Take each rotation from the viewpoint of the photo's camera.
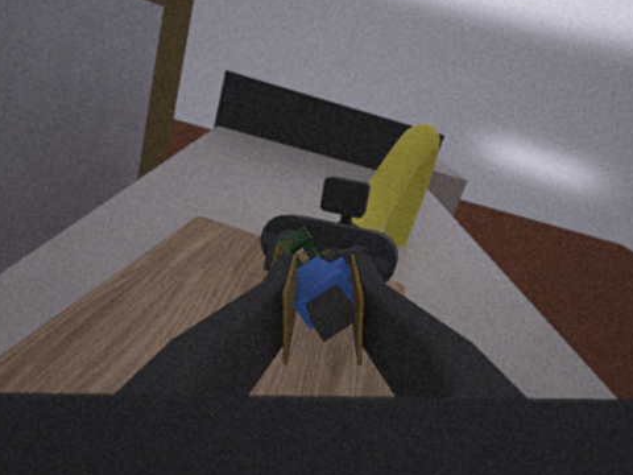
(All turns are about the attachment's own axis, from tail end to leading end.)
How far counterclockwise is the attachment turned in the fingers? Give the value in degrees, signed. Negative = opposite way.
+30

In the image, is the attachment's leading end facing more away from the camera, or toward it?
away

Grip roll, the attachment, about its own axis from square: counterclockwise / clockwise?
counterclockwise
